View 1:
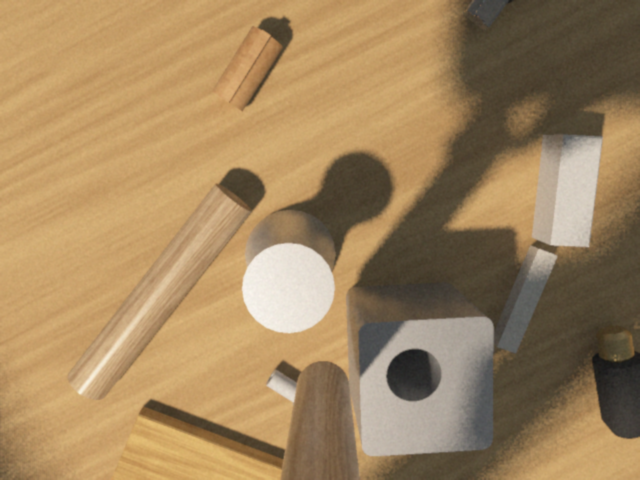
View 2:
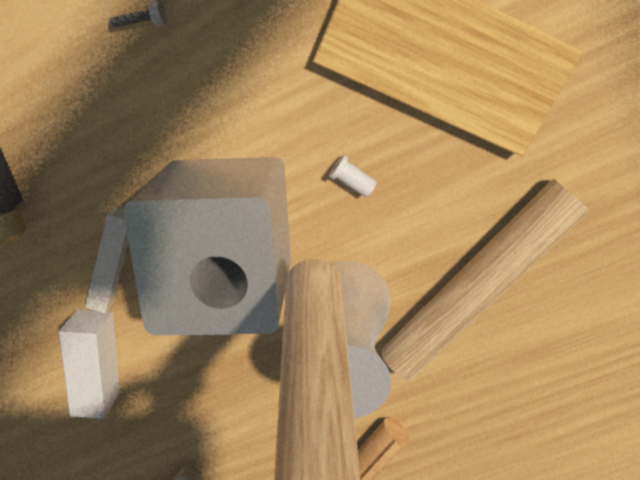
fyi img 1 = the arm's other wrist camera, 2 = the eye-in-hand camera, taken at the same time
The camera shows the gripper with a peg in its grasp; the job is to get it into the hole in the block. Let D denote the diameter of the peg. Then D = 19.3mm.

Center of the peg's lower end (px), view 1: [323, 386]
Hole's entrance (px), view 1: [413, 375]
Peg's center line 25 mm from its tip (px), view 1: [322, 410]
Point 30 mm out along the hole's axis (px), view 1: [432, 411]
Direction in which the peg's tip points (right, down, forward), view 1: [0.01, -0.06, 1.00]
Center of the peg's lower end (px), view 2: [313, 282]
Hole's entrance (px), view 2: [218, 283]
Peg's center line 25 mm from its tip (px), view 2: [314, 326]
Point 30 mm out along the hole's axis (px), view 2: [199, 326]
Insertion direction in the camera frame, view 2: [0.04, -0.37, 0.93]
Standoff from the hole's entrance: 3 mm
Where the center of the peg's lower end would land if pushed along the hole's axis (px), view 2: [314, 278]
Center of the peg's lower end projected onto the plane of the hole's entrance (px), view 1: [322, 383]
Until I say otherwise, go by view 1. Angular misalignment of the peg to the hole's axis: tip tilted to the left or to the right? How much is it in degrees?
1° right
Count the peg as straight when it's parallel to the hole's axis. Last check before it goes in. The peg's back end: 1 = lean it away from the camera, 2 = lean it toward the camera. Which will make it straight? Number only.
1
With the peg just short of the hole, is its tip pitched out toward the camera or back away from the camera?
Back away from the camera
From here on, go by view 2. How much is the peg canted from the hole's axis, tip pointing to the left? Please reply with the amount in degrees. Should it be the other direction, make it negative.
5
